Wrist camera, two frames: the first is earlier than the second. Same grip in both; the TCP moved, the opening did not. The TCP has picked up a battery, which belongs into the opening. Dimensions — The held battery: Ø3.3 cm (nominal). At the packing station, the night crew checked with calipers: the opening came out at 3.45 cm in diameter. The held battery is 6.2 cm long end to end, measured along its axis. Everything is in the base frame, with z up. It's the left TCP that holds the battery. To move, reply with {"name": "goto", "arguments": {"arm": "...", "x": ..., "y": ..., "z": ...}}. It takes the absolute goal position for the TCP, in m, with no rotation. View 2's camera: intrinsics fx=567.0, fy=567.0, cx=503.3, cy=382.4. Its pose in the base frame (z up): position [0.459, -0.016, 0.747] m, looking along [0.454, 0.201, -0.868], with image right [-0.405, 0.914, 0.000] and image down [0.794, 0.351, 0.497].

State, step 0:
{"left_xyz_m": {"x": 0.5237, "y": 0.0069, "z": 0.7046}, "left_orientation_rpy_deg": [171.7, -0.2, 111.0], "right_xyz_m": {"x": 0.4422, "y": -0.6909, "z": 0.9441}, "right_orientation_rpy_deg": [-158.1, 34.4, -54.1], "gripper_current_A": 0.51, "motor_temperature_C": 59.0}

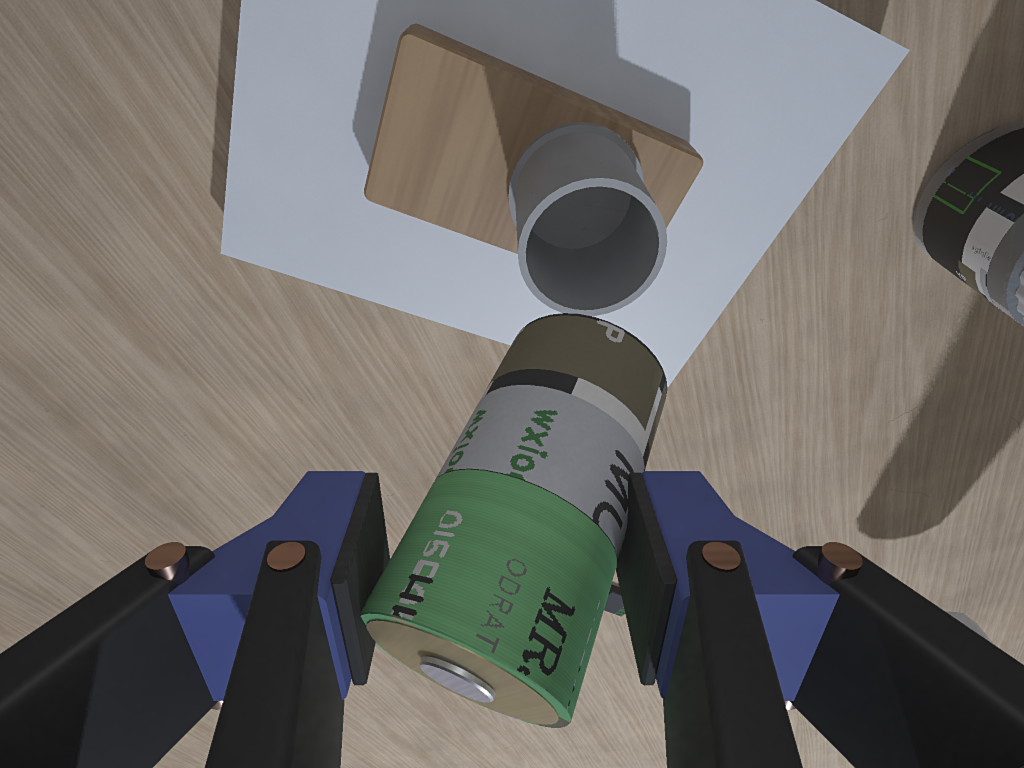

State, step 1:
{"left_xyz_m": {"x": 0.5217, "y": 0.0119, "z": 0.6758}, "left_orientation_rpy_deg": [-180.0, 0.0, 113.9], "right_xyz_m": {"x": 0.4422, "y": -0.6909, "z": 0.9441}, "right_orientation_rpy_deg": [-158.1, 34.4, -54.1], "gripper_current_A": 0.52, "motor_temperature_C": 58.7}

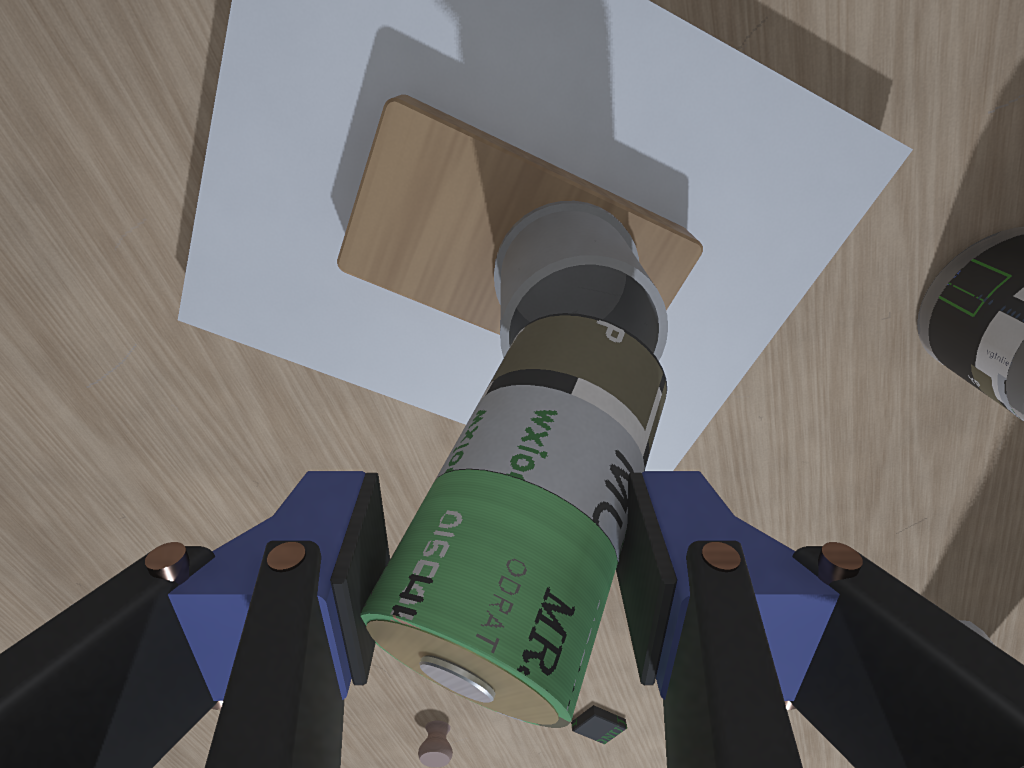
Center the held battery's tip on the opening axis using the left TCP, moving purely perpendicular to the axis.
{"name": "goto", "arguments": {"arm": "left", "x": 0.5204, "y": 0.0128, "z": 0.6758}}
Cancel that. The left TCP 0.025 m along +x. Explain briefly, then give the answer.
Now at {"x": 0.5217, "y": 0.0119, "z": 0.6758}
Move by {"x": 0.0250, "y": 0.0000, "z": 0.0000}
x: 0.5217 + 0.0250 = 0.5467
y: 0.0119 + 0.0000 = 0.0119
z: 0.6758 + 0.0000 = 0.6758
Answer: {"name": "goto", "arguments": {"arm": "left", "x": 0.5467, "y": 0.0119, "z": 0.6758}}
